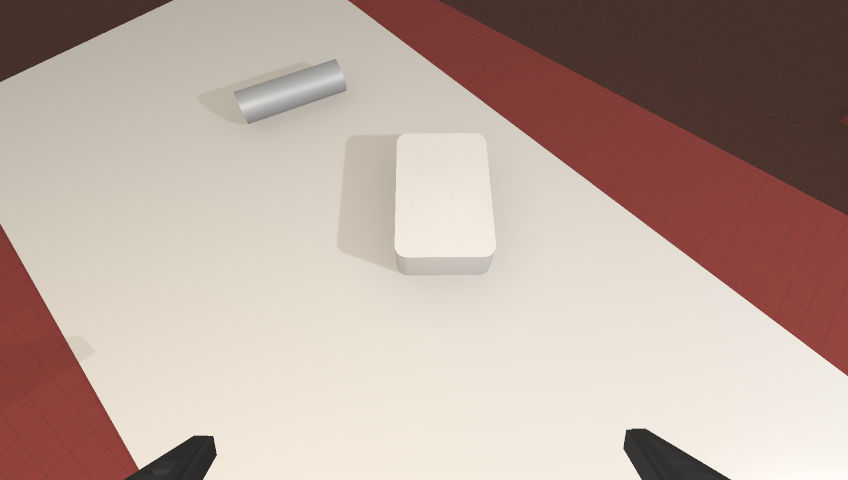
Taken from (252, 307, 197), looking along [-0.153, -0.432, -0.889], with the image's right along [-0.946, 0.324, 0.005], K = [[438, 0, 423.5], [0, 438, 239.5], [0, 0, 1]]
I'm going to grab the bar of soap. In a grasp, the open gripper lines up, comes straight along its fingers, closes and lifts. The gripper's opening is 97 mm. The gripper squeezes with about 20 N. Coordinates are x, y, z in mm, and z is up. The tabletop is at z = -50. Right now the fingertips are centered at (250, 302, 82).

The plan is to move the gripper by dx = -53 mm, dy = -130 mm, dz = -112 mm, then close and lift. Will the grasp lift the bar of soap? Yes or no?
Yes

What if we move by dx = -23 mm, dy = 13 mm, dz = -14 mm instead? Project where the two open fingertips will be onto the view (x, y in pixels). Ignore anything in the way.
(332, 466) and (702, 460)
